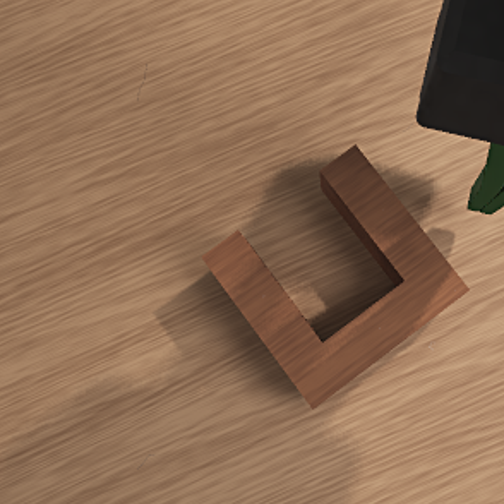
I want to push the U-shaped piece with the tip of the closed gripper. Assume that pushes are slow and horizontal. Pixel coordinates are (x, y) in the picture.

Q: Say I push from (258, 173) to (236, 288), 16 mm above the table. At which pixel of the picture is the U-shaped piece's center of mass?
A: (343, 289)

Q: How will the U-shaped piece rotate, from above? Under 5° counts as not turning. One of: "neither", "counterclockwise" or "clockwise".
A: counterclockwise
